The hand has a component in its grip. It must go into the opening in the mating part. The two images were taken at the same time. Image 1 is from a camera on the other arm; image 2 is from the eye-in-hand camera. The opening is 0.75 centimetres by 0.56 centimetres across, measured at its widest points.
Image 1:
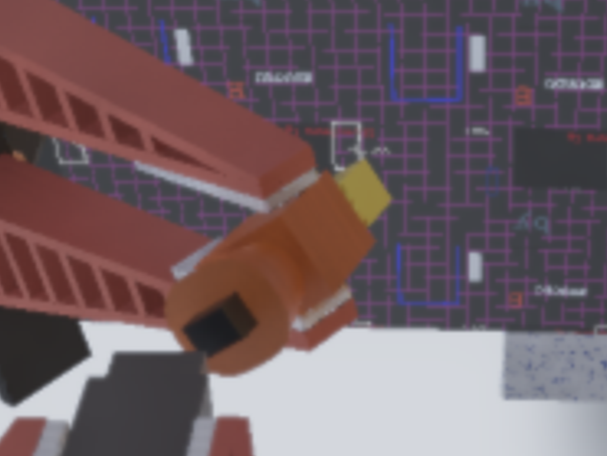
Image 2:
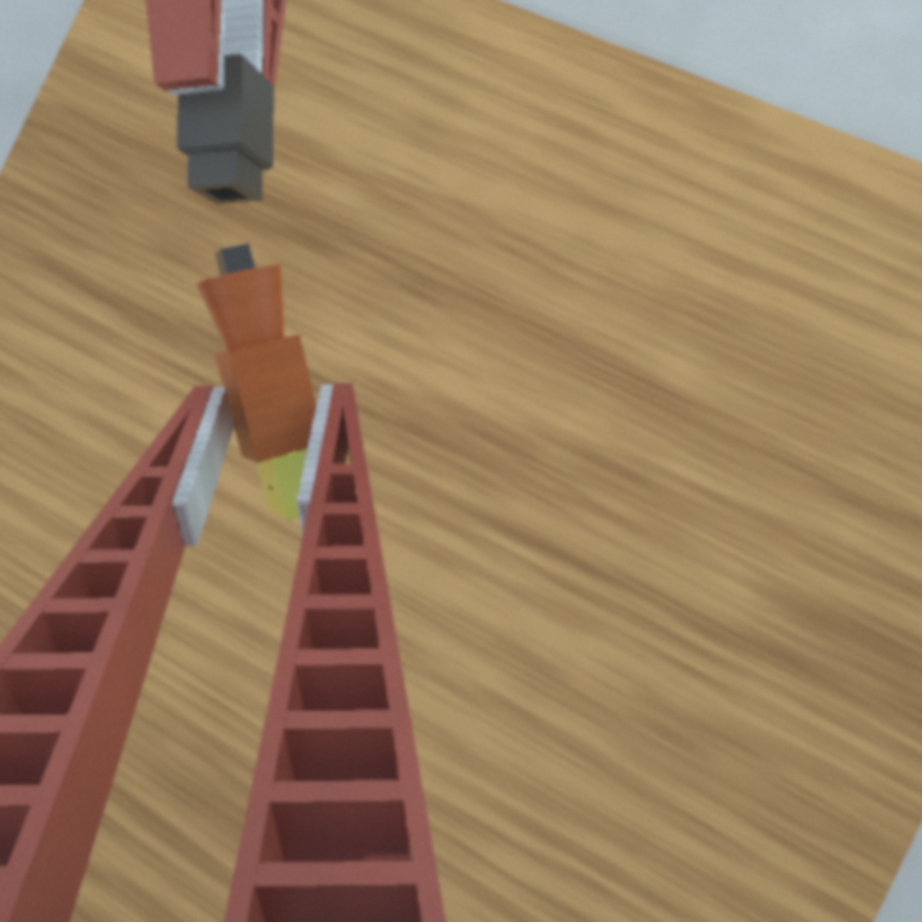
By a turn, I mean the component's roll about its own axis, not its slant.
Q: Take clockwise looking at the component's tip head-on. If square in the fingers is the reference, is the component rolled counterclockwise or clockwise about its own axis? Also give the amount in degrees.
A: counterclockwise, 25 deg
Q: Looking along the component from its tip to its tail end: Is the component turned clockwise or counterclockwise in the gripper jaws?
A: counterclockwise
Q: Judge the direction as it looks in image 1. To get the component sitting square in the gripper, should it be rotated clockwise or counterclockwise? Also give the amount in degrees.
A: clockwise, 25 deg
